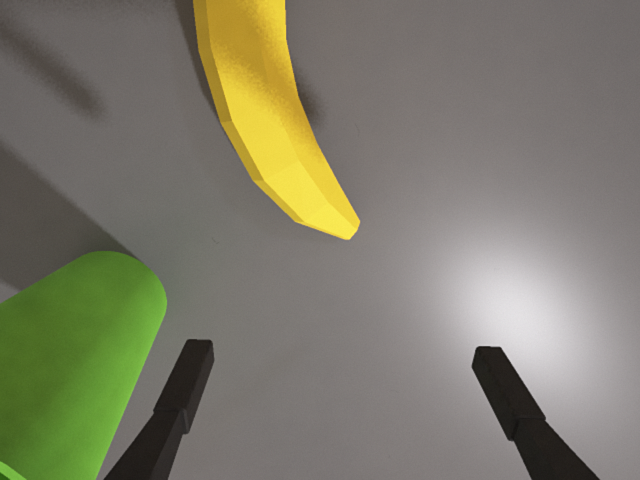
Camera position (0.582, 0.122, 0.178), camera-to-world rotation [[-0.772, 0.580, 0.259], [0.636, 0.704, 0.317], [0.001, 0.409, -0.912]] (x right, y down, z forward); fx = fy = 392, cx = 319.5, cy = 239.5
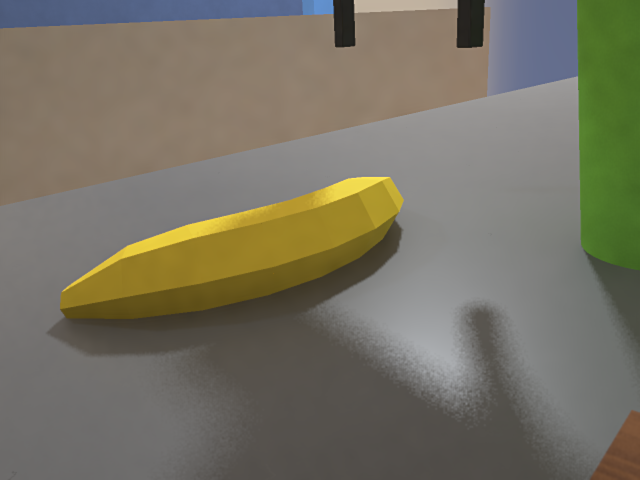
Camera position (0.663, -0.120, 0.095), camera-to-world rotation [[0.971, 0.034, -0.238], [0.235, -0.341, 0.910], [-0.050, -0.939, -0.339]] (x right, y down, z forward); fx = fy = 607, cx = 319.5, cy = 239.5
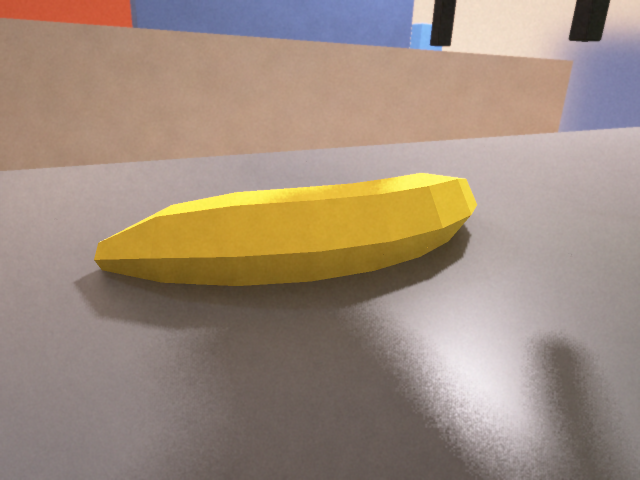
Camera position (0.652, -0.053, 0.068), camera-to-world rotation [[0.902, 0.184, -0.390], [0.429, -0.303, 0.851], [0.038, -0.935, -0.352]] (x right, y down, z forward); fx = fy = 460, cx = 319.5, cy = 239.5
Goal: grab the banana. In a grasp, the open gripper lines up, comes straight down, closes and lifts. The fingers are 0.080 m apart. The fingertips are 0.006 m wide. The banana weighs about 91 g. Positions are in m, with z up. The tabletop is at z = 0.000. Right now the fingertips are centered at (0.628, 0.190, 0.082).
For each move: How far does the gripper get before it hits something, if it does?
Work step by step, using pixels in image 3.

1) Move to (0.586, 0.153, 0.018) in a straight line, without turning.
Path of the gripper's tip: (499, 43) to (376, 183)
Height above the table: 0.082 m to 0.018 m
After 0.071 m, a finger hits the banana at (443, 182).
Answer: About 0.071 m
